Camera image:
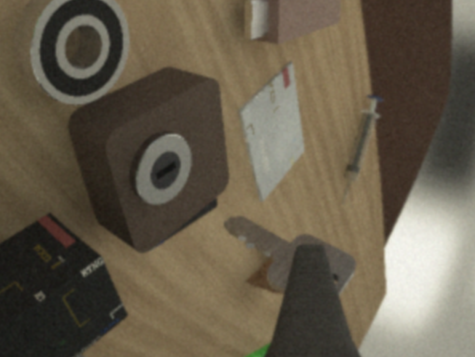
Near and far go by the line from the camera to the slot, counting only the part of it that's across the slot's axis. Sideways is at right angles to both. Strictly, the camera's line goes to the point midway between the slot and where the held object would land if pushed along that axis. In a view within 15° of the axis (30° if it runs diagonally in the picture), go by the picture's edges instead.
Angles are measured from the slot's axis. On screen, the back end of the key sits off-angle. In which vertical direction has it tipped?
Down
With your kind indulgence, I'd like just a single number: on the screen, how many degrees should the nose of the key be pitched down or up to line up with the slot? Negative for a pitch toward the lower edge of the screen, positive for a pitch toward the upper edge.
-6°
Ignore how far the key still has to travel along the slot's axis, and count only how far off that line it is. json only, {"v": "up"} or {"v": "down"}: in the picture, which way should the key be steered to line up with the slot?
{"v": "up"}
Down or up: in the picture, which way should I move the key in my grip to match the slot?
up
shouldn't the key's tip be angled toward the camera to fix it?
no
